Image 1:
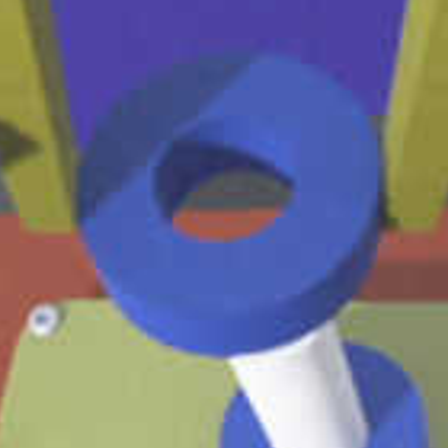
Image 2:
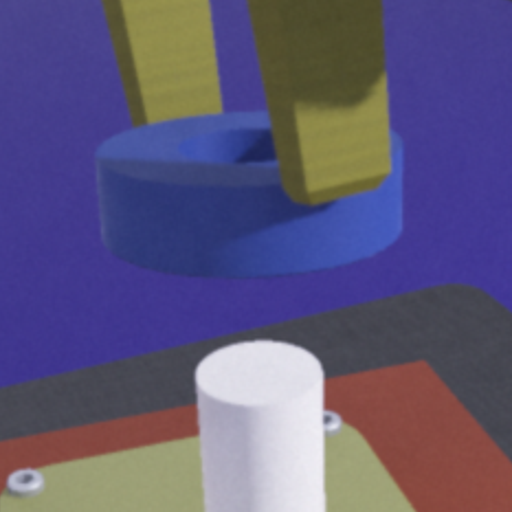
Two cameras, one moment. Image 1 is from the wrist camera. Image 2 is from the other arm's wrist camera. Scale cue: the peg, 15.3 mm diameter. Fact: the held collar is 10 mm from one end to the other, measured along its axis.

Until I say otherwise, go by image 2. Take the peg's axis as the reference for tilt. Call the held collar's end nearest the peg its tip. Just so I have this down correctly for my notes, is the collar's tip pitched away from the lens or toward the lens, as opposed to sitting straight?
Toward
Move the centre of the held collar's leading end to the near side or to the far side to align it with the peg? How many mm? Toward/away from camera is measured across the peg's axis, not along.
0.2 mm to the near side
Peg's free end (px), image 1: [269, 312]
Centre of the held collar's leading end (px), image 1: [236, 228]
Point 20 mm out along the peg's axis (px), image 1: [232, 223]
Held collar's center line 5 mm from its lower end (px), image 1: [230, 204]
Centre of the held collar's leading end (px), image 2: [252, 230]
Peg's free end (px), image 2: [258, 372]
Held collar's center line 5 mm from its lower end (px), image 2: [250, 188]
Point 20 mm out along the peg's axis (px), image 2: [252, 221]
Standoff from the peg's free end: 18.9 mm
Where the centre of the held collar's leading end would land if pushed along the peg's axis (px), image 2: [258, 371]
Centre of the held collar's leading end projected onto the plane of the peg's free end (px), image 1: [271, 312]
